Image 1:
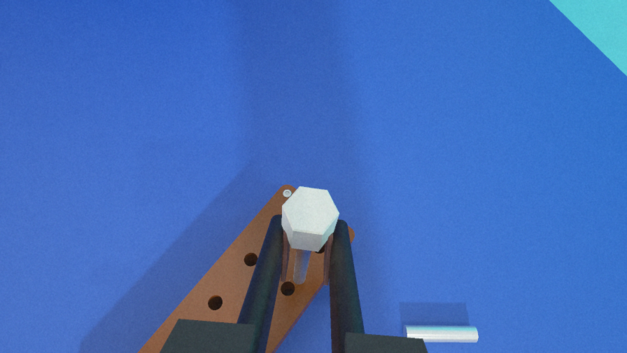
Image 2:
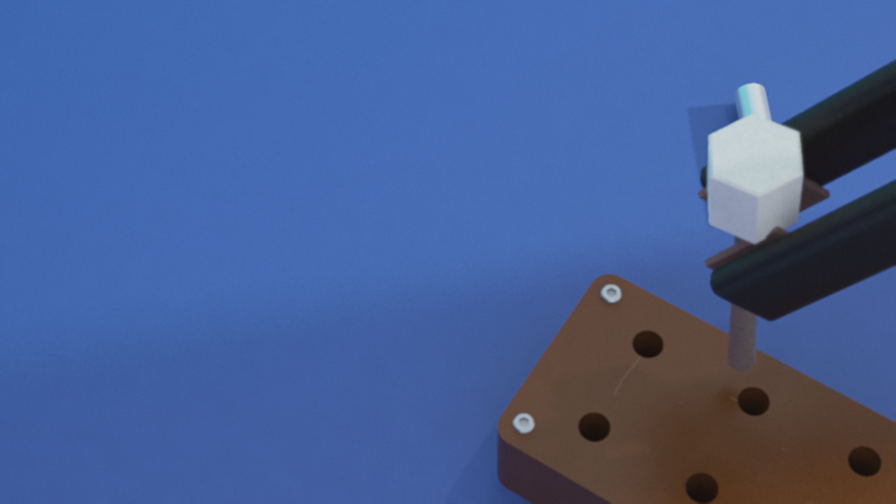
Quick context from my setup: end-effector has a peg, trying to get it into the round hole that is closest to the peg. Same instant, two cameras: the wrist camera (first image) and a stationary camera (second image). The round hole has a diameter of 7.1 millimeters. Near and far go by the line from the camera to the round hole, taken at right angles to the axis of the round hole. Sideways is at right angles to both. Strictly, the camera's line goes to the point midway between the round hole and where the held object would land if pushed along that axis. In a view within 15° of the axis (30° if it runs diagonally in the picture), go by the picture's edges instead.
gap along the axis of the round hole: 10.0 mm
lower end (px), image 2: x=741, y=359
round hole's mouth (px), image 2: x=753, y=401
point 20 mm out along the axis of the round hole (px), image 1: x=286, y=281
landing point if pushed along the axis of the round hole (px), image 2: x=734, y=379
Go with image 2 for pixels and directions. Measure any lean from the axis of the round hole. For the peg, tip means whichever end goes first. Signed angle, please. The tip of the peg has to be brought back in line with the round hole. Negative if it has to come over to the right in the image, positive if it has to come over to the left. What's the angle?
6.5°
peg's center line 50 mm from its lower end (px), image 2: x=749, y=232
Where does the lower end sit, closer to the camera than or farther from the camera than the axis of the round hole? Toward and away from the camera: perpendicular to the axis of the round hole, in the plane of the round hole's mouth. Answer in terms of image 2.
farther
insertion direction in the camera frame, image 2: [0.03, 0.51, 0.86]
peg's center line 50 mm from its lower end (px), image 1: x=305, y=239
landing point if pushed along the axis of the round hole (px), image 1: x=299, y=282
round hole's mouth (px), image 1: x=287, y=288
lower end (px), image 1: x=299, y=278
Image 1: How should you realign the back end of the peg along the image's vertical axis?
Tilt it down
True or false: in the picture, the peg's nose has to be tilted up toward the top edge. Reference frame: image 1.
True
